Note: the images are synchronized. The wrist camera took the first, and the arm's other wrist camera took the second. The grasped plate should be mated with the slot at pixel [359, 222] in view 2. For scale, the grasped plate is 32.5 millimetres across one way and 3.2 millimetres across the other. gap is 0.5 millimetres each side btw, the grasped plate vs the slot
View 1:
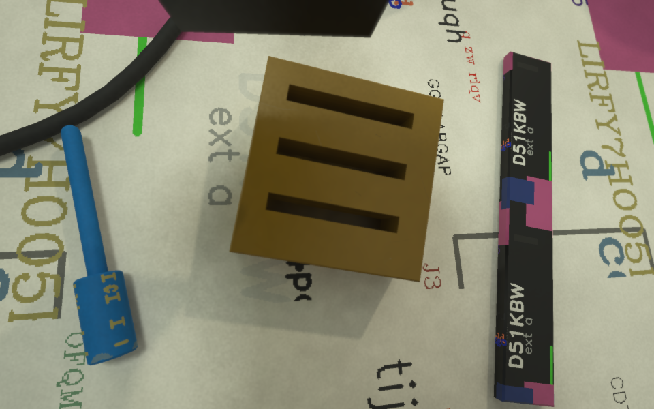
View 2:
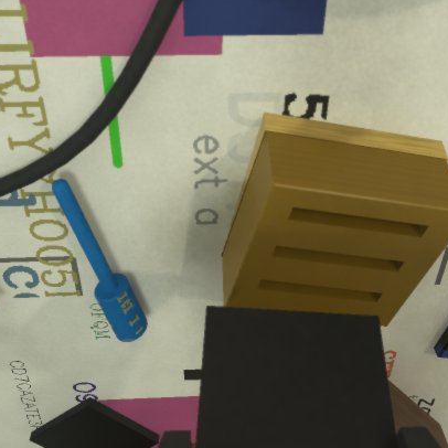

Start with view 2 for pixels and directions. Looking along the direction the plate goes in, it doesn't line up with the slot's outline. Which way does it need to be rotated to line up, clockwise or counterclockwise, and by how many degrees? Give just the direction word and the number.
clockwise 11
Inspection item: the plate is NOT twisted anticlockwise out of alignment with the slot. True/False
False
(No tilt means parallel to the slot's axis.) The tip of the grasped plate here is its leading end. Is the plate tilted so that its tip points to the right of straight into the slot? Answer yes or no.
yes
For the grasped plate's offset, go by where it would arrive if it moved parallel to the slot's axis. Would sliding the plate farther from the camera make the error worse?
No
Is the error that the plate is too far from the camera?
No
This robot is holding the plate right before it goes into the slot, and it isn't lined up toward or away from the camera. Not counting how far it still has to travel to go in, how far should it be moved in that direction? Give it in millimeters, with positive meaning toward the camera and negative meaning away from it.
-8.9 mm
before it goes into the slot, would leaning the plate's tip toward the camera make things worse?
yes
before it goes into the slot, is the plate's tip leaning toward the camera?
yes
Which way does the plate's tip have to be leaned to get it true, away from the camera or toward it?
Away
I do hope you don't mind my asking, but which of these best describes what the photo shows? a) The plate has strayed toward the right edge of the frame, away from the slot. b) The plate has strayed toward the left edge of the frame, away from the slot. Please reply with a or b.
b
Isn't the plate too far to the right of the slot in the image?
No
